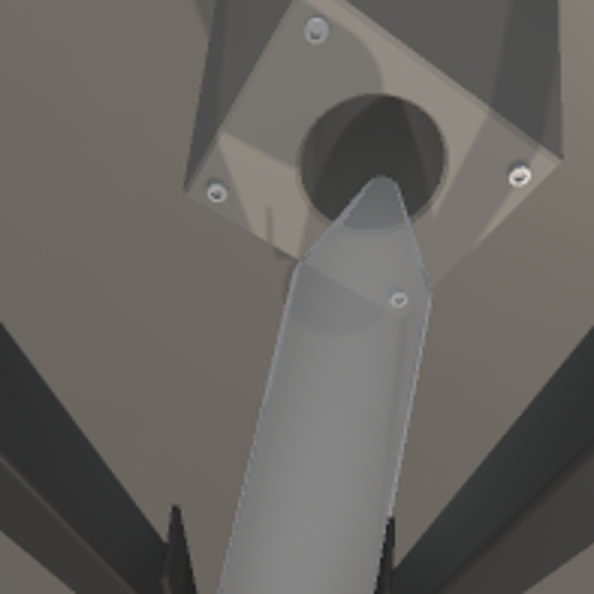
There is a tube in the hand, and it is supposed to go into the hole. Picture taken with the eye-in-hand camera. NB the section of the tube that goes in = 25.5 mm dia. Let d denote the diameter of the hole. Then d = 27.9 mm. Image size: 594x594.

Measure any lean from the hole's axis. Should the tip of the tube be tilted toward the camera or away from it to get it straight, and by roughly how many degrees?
Away from the camera, 5.8°

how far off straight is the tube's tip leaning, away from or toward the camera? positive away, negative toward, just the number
-5.8°

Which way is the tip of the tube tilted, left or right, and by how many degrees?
Right, 6.5 degrees

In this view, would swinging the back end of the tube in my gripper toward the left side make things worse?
Yes

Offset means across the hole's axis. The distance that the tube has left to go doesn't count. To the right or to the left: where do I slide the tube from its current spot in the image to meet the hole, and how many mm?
To the left, 2.4 mm

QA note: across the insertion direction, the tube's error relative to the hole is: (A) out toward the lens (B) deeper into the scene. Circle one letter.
A
